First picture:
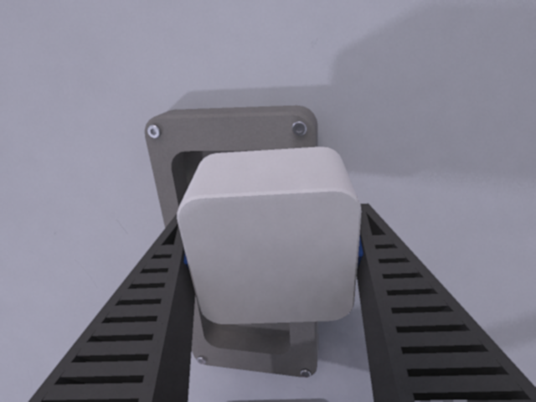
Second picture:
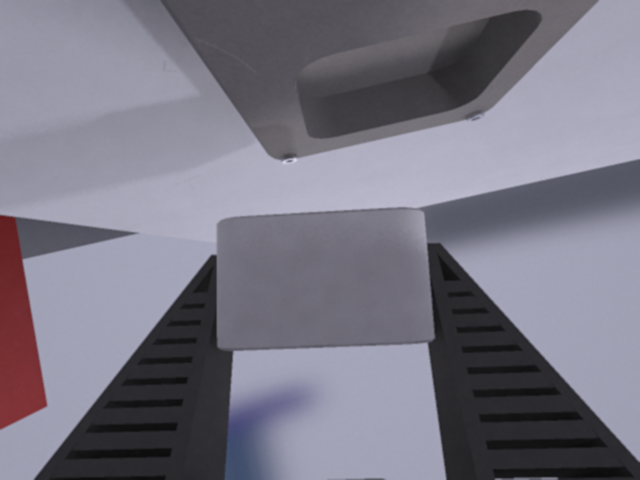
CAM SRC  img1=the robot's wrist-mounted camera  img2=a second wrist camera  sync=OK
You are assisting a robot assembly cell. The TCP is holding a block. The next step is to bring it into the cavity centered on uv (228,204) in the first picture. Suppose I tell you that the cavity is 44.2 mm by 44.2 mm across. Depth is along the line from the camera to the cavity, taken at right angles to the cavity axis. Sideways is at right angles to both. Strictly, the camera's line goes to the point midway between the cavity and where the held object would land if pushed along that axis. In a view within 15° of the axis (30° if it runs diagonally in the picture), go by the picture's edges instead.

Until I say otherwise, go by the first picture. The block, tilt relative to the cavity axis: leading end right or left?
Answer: left
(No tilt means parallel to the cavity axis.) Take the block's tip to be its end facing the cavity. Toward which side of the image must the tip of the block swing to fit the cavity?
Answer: Right
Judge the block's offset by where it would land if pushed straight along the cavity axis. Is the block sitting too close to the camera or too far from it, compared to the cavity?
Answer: Too close
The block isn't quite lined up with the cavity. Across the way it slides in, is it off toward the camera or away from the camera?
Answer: toward
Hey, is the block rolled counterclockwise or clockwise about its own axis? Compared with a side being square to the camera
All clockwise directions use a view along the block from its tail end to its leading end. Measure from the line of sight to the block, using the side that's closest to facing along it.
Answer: counterclockwise
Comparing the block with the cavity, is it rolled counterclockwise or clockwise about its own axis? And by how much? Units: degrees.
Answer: 0°
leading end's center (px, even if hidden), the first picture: (273, 212)
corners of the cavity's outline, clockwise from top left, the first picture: (167, 151), (280, 150), (285, 253), (186, 248)
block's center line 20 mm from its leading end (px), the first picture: (272, 253)
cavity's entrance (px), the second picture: (402, 90)
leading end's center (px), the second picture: (323, 230)
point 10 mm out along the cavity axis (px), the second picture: (412, 135)
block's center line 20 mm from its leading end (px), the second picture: (327, 315)
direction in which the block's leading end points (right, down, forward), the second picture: [-0.04, -0.99, 0.15]
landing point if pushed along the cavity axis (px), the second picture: (301, 129)
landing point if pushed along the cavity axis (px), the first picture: (285, 182)
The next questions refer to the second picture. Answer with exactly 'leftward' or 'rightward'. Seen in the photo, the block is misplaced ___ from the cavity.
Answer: leftward
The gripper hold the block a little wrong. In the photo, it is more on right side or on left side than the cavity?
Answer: Left side
